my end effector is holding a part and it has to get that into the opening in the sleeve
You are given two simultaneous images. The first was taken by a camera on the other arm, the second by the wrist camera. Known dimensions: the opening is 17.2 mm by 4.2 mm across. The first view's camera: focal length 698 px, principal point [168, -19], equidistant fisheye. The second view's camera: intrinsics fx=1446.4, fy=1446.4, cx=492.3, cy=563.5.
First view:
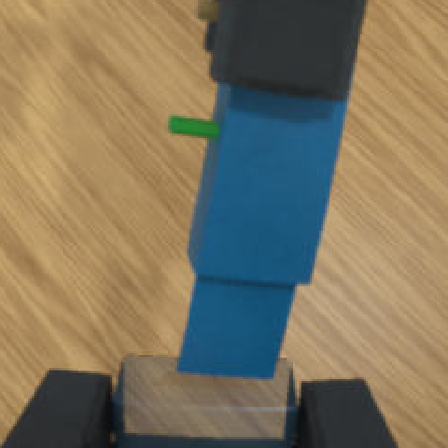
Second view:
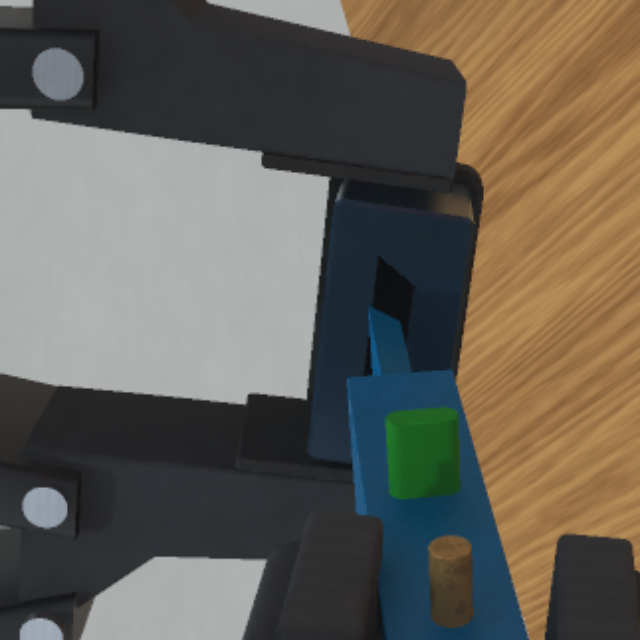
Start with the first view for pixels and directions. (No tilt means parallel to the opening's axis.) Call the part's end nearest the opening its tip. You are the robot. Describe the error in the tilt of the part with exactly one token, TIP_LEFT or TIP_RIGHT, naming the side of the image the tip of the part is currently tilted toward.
TIP_LEFT

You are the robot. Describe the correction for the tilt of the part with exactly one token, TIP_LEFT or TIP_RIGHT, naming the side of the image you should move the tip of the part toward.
TIP_RIGHT

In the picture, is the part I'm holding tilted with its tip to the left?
Yes

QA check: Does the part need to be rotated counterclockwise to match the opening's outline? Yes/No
No

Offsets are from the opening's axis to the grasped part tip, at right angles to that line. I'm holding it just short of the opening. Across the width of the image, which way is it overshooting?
To the right.

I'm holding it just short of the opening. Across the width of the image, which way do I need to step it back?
To the left.

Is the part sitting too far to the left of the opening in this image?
No

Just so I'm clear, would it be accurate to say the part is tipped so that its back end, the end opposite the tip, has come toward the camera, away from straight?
No

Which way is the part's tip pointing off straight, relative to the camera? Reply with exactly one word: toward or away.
toward
